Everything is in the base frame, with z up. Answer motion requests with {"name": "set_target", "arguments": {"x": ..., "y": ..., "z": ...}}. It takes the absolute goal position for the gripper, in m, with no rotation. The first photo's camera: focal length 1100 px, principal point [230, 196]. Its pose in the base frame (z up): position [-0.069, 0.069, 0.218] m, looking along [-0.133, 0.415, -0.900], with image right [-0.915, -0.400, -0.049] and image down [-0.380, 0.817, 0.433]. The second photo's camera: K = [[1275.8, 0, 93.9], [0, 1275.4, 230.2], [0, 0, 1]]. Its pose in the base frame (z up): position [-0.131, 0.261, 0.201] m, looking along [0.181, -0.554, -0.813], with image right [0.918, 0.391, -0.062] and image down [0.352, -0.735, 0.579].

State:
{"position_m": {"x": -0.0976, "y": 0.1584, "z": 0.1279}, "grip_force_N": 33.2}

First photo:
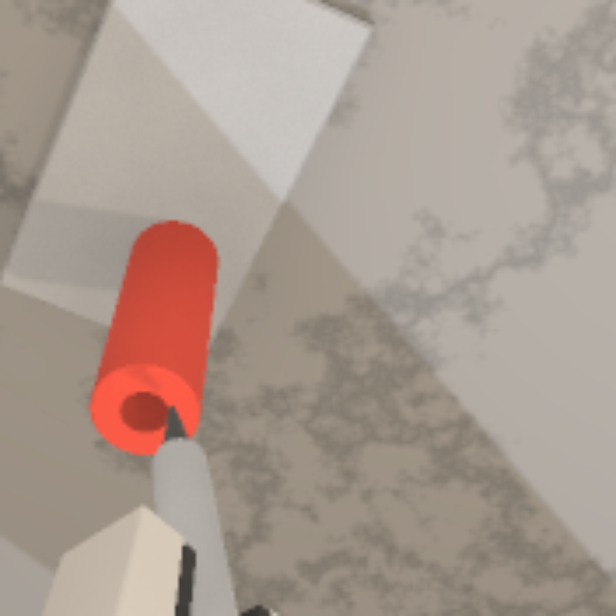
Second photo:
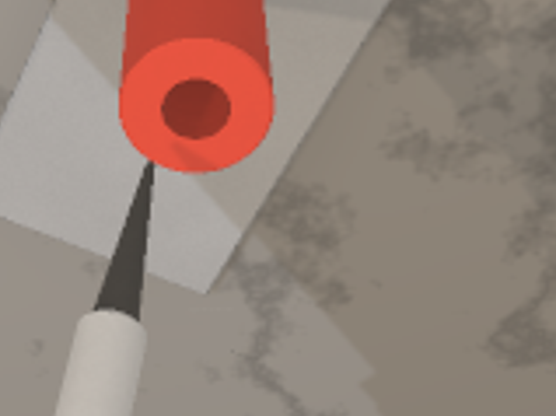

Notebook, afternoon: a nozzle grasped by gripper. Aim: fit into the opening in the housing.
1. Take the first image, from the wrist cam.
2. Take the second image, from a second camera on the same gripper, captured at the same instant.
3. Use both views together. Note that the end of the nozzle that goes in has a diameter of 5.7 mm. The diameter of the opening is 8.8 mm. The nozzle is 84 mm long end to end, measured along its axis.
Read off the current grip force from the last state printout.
33.2 N
